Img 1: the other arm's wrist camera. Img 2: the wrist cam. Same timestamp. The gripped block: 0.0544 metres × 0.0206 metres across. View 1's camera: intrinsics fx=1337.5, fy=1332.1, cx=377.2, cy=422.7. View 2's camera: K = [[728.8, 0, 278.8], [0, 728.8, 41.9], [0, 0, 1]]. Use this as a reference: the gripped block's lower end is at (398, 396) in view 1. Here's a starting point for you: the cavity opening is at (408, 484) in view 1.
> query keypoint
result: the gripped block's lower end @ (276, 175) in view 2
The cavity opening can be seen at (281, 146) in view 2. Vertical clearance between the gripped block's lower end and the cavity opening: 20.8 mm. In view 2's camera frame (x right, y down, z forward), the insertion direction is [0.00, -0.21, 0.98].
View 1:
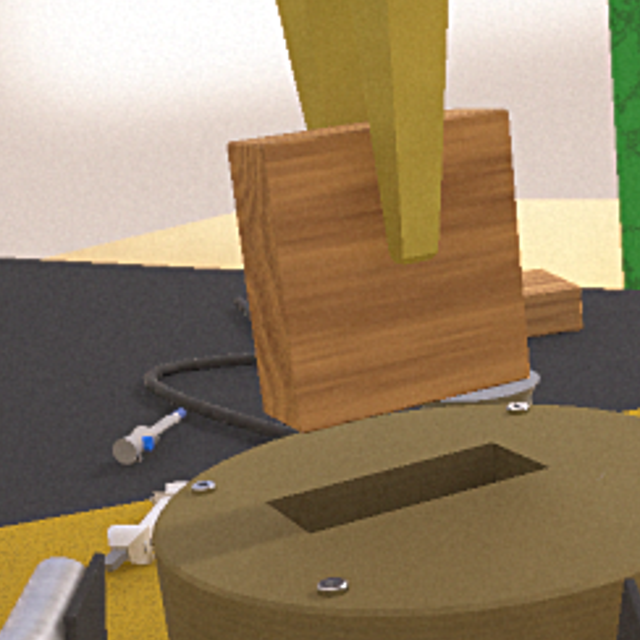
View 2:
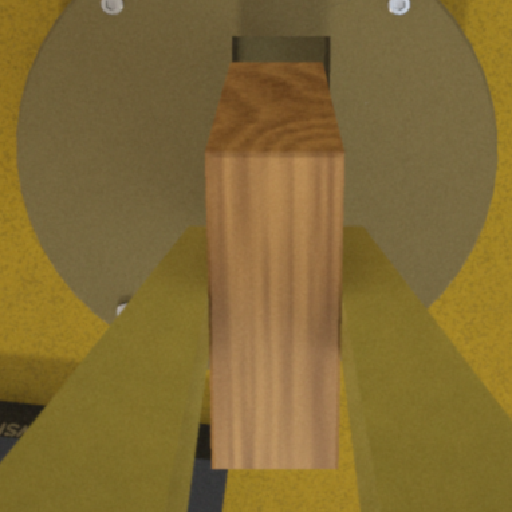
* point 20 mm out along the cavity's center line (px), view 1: (399, 398)
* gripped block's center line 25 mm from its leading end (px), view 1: (385, 283)
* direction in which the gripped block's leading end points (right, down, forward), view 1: [0.11, 0.95, 0.28]
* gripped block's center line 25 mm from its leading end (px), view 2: (275, 224)
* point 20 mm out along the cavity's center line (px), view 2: (281, 177)
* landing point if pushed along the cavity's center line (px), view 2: (277, 144)
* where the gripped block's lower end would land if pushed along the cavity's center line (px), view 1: (407, 486)
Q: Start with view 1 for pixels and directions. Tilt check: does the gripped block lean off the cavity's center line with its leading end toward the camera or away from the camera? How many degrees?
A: 0°
